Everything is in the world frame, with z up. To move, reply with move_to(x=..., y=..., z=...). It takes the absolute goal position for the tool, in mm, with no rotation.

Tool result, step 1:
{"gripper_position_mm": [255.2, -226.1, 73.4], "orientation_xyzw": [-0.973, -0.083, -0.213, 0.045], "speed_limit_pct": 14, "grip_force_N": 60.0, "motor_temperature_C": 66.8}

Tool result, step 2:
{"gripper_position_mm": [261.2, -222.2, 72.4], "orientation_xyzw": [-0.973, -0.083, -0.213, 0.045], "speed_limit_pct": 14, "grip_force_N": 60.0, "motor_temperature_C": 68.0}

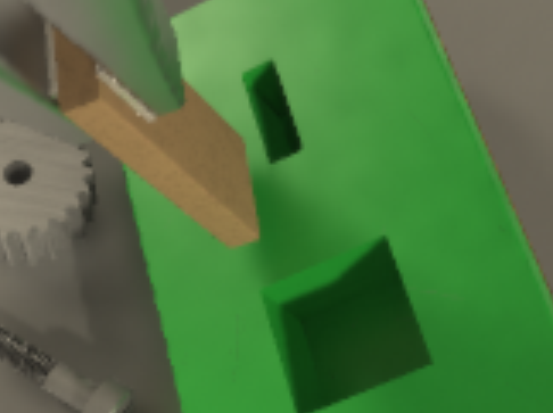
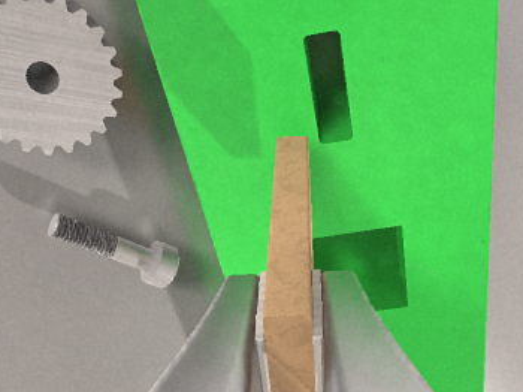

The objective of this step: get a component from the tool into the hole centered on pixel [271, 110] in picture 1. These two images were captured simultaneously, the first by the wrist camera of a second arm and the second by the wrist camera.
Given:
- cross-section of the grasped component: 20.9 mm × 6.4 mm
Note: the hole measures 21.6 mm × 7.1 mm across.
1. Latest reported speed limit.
14%
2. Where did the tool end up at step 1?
[255.2, -226.1, 73.4]
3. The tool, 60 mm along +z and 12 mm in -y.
move_to(x=261.2, y=-234.2, z=132.4)
